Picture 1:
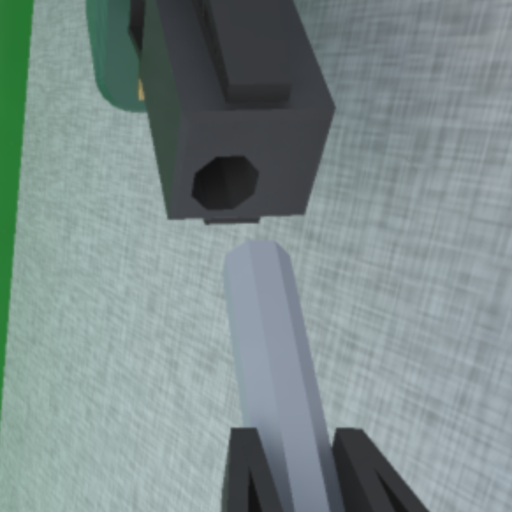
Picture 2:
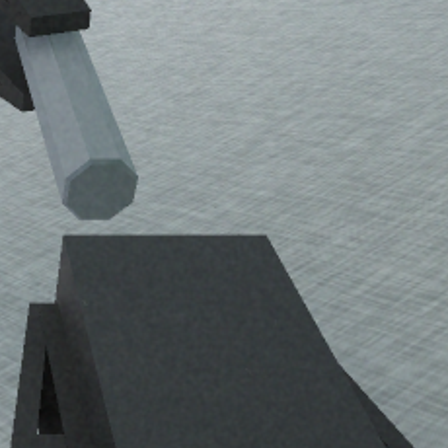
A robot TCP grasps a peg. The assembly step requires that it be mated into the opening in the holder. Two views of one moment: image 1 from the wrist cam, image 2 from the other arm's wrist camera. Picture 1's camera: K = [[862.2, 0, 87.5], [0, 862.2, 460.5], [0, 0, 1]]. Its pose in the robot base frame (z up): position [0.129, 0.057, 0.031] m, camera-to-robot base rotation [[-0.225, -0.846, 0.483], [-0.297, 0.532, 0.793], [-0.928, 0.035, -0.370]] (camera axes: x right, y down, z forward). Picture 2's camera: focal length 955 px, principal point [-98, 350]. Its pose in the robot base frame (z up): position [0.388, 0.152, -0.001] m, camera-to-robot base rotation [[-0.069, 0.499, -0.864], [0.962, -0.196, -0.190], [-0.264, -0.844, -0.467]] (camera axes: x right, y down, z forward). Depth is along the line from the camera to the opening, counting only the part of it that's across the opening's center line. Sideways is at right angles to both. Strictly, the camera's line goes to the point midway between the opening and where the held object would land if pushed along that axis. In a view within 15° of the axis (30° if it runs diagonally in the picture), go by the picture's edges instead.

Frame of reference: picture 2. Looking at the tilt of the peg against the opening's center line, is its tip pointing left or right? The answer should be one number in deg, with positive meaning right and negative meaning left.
0
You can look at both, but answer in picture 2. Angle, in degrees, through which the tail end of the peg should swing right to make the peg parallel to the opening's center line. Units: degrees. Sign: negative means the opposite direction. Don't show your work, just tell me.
0
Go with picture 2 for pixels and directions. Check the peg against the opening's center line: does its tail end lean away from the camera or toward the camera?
toward
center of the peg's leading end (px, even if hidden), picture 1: [255, 263]
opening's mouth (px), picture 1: [224, 183]
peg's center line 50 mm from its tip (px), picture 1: [292, 474]
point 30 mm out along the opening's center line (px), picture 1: [250, 282]
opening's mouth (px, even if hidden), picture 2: [169, 295]
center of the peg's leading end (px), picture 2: [100, 192]
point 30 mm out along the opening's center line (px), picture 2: [130, 192]
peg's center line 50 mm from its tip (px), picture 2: [54, 56]
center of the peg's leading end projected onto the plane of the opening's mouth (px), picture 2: [134, 295]
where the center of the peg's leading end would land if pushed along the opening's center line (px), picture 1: [228, 164]
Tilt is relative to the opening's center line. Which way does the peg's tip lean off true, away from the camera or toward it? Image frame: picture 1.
Away
